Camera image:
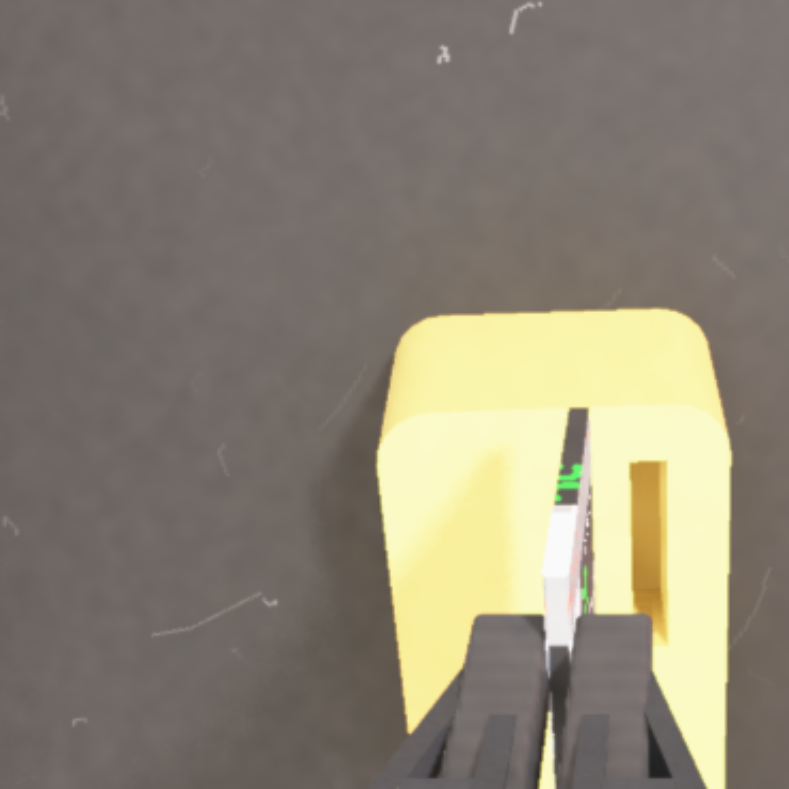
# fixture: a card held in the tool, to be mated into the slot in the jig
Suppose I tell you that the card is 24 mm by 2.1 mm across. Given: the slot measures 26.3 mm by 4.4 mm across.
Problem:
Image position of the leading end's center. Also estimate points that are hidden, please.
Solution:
[583, 514]
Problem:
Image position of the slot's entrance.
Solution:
[649, 557]
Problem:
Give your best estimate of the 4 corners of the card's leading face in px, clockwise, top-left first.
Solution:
[568, 406], [589, 406], [596, 613], [576, 613]
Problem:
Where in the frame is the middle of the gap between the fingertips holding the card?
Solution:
[564, 650]
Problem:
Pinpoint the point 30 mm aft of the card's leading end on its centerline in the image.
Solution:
[562, 684]
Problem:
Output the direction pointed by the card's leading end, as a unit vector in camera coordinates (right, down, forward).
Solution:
[0.00, -0.48, 0.87]
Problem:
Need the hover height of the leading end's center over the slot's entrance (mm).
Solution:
19 mm
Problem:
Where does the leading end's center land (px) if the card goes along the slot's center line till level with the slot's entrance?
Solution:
[578, 425]
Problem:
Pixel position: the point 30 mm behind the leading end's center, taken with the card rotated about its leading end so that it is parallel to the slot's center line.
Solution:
[592, 696]
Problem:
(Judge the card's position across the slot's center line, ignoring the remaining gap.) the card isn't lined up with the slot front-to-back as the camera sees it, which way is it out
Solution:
forward, toward the camera
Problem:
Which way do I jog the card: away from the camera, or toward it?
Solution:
away
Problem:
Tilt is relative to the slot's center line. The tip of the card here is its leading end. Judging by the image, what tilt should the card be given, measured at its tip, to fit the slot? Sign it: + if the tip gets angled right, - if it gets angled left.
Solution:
-5°
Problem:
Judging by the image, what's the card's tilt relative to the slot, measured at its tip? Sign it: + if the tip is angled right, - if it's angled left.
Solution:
5°
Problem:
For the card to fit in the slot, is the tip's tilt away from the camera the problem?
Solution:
Yes
